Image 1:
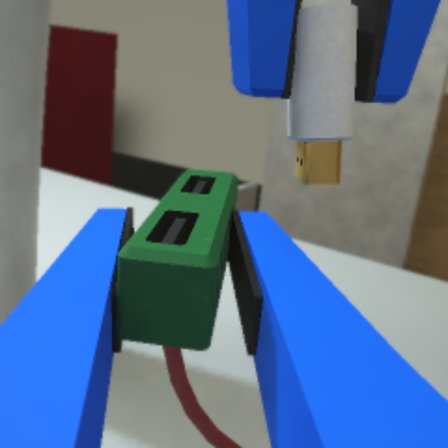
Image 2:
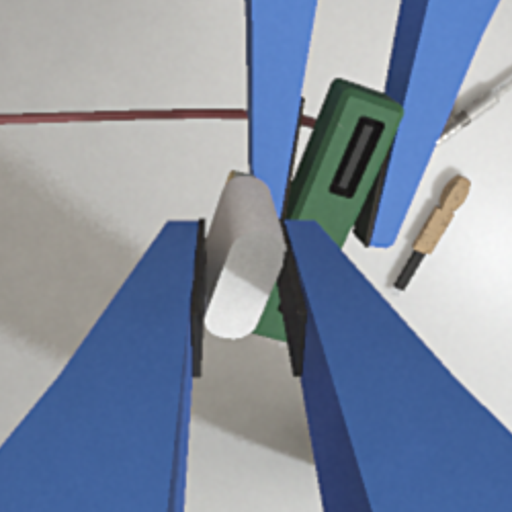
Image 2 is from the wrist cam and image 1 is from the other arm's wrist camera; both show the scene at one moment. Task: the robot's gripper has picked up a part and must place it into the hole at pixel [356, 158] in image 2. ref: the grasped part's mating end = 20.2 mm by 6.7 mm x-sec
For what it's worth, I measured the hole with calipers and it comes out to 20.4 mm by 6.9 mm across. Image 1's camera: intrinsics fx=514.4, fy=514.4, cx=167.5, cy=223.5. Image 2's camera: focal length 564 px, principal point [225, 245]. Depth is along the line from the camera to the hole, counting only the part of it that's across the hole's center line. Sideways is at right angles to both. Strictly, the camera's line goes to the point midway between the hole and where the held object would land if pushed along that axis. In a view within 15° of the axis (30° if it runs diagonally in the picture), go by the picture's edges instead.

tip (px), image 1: [316, 179]
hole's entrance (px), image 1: [174, 225]
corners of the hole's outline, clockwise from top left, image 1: [166, 209], [200, 213], [185, 245], [143, 241]
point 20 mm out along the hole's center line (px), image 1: [181, 114]
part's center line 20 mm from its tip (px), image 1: [318, 78]
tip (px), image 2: [230, 209]
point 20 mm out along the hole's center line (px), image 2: [376, 187]
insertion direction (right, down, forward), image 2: [-0.01, -0.44, 0.90]
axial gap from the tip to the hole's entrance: 7.1 mm
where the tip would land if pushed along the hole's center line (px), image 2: [230, 198]
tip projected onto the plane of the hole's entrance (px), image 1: [311, 212]
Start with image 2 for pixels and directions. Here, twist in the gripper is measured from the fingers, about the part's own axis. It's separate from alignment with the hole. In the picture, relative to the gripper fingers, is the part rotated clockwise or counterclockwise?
It's rotated clockwise.
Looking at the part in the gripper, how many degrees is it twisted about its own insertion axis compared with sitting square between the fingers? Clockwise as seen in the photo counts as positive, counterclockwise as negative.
17°
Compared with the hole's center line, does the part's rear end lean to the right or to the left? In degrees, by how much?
1 degree right
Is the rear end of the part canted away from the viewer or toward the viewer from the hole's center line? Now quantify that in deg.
8 degrees away
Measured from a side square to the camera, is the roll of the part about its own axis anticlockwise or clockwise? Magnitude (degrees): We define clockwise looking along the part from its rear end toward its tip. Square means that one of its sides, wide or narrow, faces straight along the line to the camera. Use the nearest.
26 degrees clockwise
